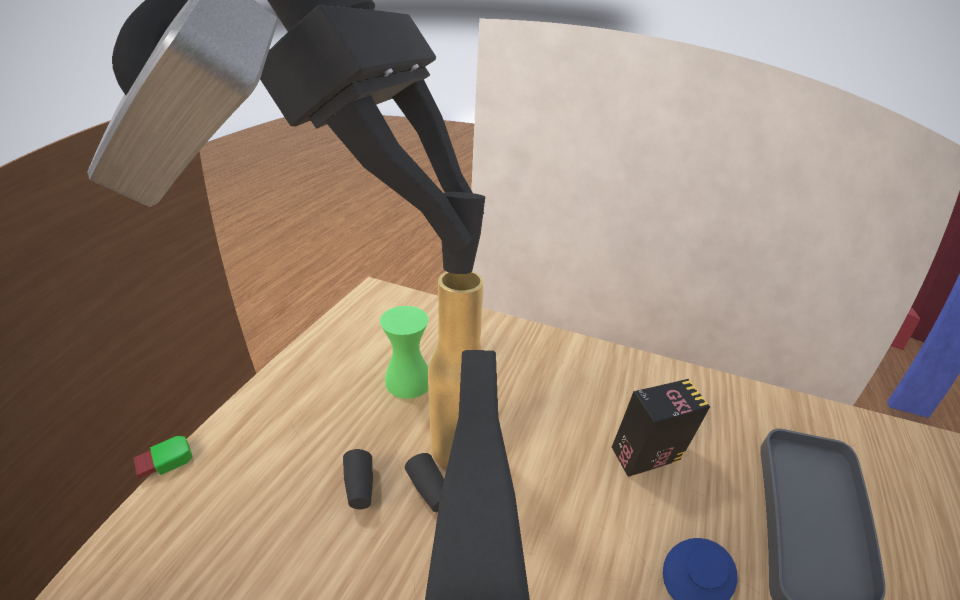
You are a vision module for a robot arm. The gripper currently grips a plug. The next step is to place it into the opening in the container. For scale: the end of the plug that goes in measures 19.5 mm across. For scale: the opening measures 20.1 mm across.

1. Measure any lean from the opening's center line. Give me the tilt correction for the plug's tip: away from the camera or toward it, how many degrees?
Away from the camera, 12°
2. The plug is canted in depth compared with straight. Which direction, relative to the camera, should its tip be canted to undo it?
Away from the camera
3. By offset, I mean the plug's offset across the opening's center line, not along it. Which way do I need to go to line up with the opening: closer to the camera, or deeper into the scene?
Deeper into the scene.
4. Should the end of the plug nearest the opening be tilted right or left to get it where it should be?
right
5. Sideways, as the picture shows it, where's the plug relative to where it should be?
Too far left
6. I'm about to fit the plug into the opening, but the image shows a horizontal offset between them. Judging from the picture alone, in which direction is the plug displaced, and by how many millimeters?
Left, 1.8 mm.
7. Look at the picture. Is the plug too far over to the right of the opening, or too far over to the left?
left
